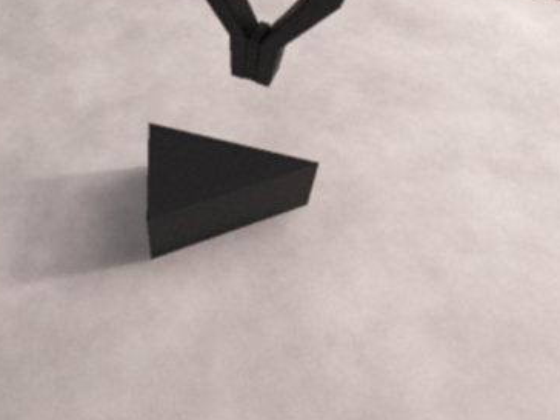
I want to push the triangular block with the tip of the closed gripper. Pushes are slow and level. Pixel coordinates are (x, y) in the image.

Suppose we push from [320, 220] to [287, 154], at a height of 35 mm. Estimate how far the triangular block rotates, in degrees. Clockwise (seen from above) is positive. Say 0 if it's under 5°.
-24

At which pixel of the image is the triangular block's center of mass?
[204, 187]

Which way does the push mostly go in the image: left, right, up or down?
up
